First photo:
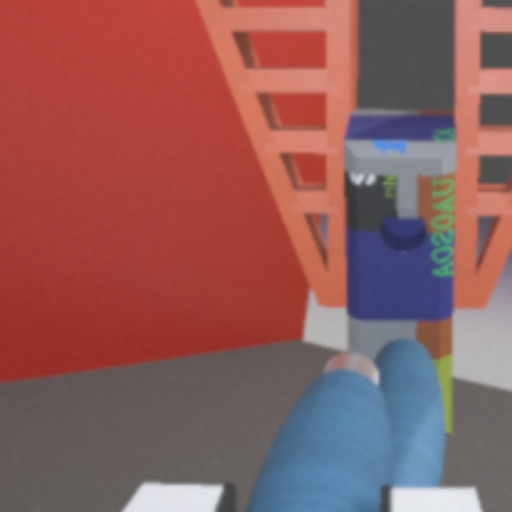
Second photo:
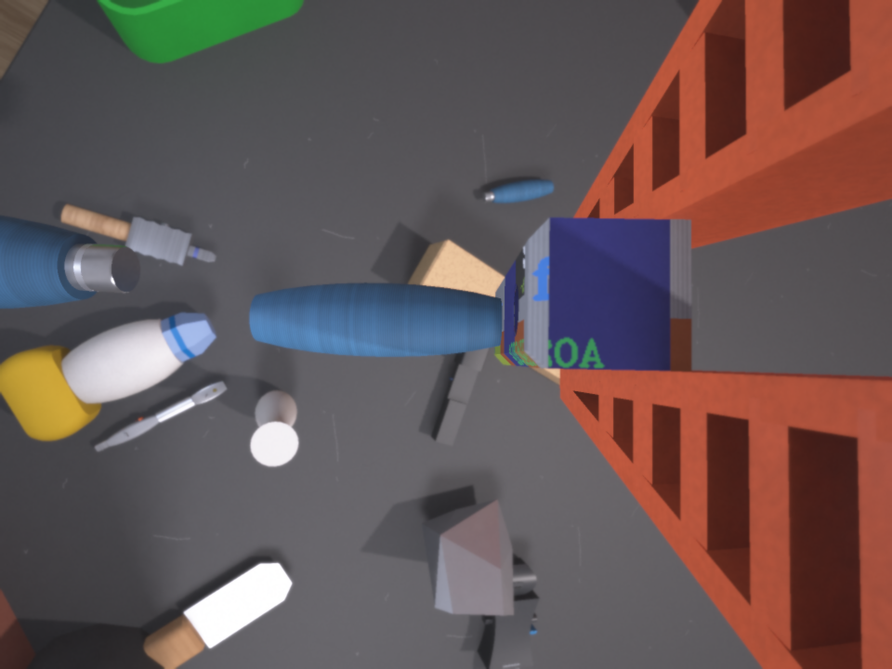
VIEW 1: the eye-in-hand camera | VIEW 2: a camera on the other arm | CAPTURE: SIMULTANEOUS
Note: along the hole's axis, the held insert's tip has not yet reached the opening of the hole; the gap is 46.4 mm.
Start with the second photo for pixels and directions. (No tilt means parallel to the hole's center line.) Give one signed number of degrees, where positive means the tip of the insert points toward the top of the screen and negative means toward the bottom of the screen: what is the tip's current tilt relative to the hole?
-2

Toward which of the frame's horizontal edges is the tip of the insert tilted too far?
Toward the bottom edge
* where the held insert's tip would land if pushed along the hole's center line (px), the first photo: [376, 206]
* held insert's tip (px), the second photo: [126, 269]
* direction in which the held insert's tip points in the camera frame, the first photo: [0.08, -0.38, 0.92]
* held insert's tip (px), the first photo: [351, 375]
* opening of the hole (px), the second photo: [515, 310]
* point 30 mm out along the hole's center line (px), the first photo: [394, 332]
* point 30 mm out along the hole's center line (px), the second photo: [273, 305]

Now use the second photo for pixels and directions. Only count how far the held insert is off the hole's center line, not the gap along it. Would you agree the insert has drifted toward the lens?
Yes

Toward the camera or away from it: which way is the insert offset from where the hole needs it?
Toward
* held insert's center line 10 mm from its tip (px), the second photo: [44, 264]
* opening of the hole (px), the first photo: [403, 231]
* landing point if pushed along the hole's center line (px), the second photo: [519, 276]

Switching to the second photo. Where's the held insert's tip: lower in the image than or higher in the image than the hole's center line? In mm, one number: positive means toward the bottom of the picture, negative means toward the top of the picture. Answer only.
-4.1
